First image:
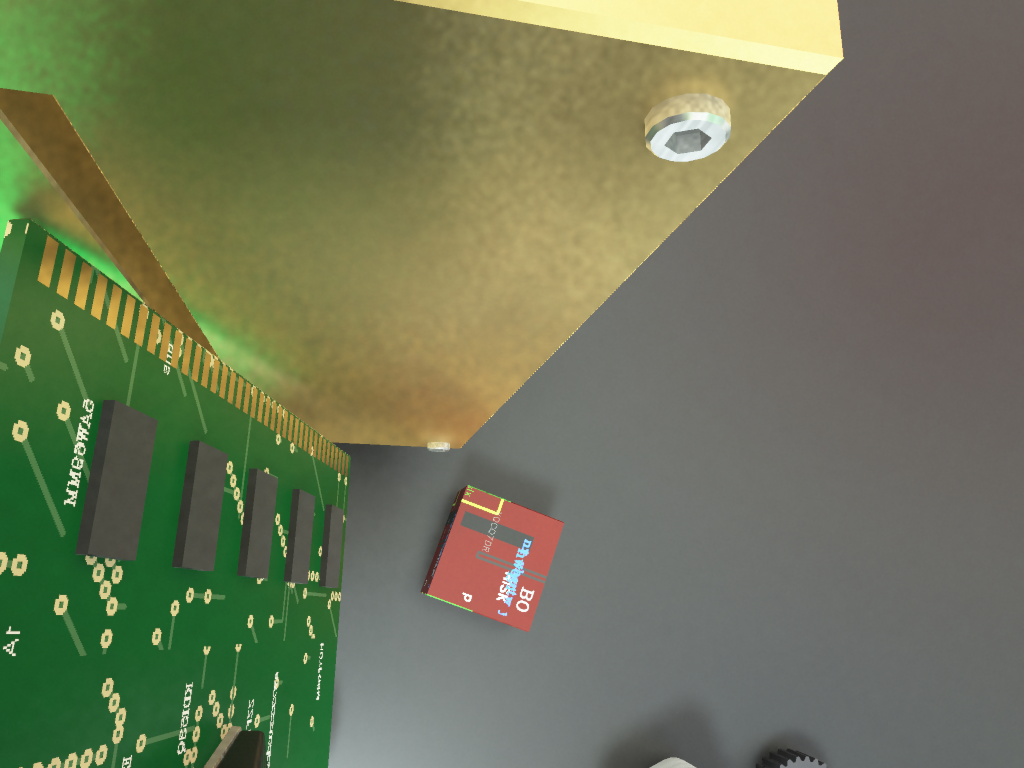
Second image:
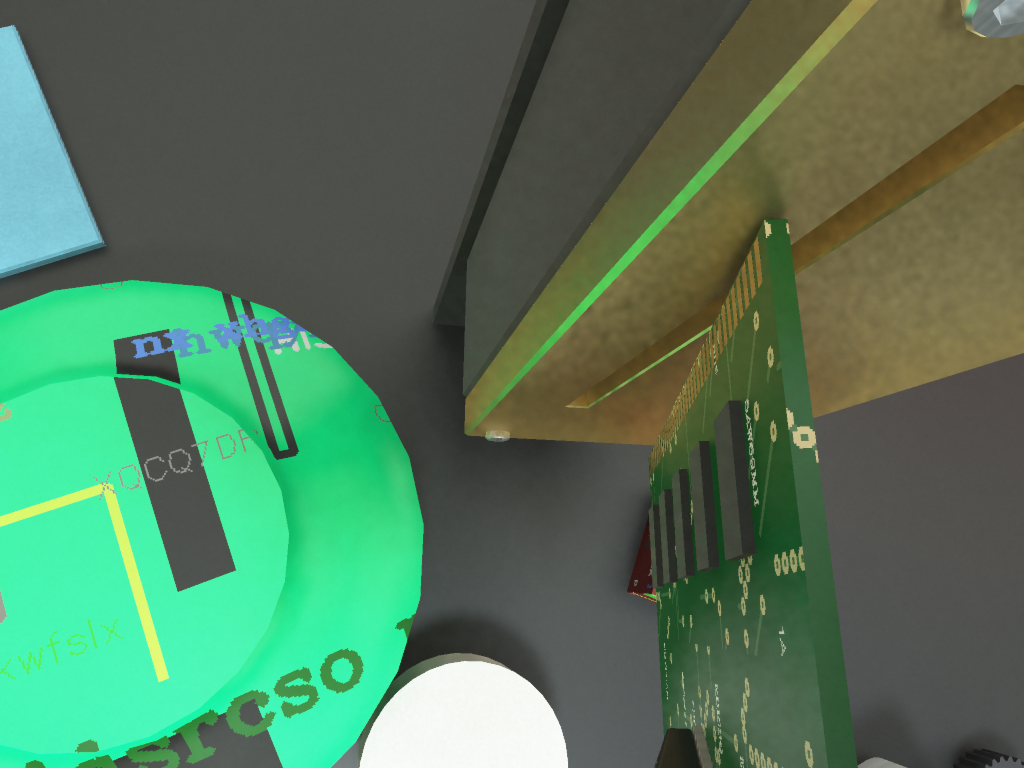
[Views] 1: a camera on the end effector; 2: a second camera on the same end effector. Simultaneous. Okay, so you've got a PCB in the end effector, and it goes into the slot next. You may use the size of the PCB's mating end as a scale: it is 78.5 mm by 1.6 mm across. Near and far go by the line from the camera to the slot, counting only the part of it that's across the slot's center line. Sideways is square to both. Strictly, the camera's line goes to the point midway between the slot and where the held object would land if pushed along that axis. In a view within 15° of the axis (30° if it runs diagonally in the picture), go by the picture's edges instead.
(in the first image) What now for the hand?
Swing the PCB's rear end 3.9 degrees away from the camera, pivoting on its leading end. Roll it 16.7 degrees clockwise, as seen from its rear end. Move the PCB 7.8 mm left and 11.6 mm toward the camera. Then slide it straight in.
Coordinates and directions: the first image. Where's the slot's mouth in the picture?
(183, 329)
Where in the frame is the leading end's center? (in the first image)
(252, 387)
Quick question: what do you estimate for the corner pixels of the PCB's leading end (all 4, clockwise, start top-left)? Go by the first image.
(26, 230), (47, 229), (348, 454), (338, 454)
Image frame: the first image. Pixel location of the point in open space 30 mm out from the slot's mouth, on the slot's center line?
(143, 633)
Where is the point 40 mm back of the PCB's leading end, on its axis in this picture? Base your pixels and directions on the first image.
(208, 752)
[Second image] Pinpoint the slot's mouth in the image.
(692, 329)
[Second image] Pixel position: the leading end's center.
(688, 387)
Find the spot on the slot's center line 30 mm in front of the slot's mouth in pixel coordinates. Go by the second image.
(706, 633)
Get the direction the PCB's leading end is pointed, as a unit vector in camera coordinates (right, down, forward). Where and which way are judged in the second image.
[0.00, -0.95, 0.31]
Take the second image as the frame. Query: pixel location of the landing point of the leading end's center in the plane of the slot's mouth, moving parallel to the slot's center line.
(687, 364)
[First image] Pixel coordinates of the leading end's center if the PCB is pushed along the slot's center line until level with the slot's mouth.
(254, 364)
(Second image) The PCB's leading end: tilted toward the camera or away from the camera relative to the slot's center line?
Away
